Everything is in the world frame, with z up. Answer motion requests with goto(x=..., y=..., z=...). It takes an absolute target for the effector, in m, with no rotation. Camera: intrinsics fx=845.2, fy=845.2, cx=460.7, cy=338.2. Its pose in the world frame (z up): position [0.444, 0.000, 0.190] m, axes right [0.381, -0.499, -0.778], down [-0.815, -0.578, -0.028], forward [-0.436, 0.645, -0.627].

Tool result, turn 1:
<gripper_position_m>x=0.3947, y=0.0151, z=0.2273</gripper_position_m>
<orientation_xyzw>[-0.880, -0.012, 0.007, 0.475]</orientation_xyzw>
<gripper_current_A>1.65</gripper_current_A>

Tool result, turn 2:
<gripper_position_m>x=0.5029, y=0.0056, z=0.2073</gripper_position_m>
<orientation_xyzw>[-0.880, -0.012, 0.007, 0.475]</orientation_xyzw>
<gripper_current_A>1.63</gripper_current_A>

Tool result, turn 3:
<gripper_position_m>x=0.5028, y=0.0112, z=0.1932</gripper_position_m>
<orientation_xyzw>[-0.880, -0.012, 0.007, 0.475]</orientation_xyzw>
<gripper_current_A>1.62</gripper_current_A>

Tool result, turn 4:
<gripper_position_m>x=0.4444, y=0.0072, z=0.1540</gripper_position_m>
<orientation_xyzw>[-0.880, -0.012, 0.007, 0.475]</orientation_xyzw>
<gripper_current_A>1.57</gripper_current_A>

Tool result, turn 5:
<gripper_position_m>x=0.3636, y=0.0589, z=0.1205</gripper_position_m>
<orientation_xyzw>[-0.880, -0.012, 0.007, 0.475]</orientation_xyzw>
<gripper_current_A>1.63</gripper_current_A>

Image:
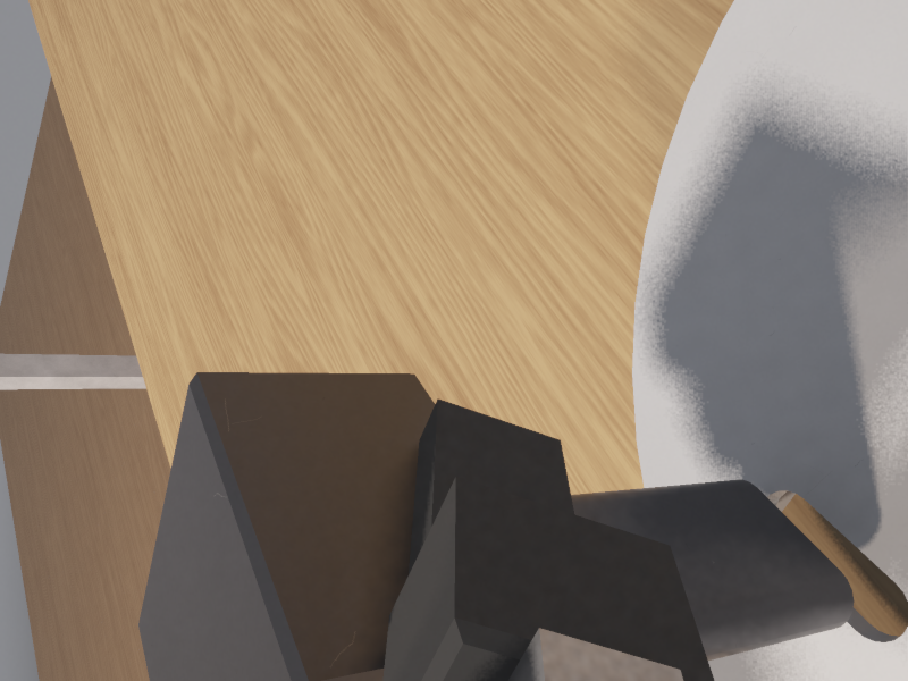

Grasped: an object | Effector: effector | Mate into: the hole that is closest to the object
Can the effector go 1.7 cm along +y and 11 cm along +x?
goto(x=0.4736, y=0.0759, z=0.1205)

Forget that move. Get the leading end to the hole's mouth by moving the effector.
goto(x=0.3636, y=0.0541, z=0.1122)

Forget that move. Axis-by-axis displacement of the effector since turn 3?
x=-0.1392, y=0.0477, z=-0.0727
